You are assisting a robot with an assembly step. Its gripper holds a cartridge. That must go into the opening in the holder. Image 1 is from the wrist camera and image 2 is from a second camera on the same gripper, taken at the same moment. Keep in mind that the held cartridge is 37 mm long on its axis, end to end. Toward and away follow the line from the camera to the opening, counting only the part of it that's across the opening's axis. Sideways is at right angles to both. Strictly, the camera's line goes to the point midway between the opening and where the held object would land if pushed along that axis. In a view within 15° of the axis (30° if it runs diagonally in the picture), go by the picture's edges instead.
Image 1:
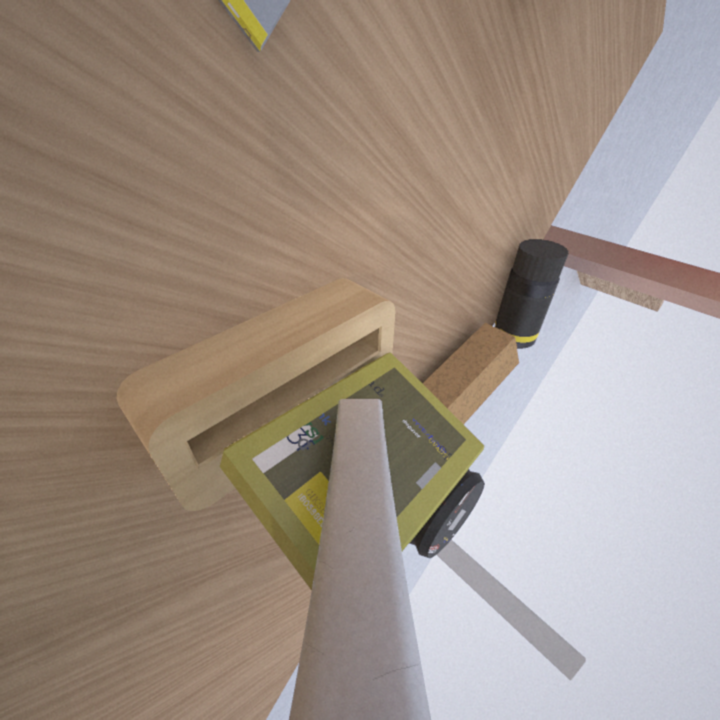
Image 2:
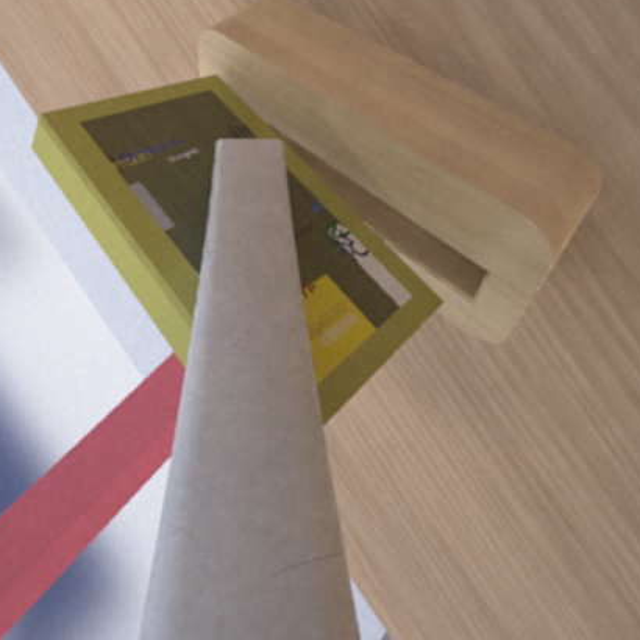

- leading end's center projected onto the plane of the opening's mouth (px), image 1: (308, 389)
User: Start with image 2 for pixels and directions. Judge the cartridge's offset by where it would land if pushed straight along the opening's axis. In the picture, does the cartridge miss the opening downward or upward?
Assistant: It misses upward in the picture.
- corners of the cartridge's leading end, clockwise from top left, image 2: (219, 78), (440, 298), (420, 319), (209, 100)
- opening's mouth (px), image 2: (331, 185)
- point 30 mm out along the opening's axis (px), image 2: (205, 301)
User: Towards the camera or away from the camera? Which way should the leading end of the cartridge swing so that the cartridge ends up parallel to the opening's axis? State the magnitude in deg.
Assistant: 18° towards
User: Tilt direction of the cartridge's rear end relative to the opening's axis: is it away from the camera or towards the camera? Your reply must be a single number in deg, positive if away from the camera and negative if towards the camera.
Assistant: -18
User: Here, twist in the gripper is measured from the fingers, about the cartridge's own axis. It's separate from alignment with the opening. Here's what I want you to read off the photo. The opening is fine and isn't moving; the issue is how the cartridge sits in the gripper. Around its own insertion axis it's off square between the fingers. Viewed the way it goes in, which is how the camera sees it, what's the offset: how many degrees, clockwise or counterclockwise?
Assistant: 10 degrees clockwise
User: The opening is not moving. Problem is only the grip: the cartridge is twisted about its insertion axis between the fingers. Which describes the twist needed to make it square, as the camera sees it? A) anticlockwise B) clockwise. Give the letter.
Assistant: A
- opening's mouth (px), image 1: (301, 388)
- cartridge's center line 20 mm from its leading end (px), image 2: (228, 226)
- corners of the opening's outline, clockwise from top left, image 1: (187, 442), (380, 328), (379, 351), (199, 466)
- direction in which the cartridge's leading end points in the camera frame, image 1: [-0.67, -0.69, 0.27]
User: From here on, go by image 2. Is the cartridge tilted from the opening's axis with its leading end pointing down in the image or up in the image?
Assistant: down
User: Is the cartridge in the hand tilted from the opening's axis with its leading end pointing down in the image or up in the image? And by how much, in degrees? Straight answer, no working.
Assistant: 10° down
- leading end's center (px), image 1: (318, 397)
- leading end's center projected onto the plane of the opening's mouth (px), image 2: (323, 173)
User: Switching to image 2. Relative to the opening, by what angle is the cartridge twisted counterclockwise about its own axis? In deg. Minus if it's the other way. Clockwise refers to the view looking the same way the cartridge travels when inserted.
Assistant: -11
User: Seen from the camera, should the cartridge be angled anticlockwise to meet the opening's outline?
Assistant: Yes
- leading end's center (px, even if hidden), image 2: (309, 186)
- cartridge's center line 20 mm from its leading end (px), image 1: (373, 459)
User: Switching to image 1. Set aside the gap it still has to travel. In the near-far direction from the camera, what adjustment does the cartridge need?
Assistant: Move it nearer the camera.
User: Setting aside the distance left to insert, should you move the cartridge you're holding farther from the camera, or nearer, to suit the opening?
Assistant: Nearer
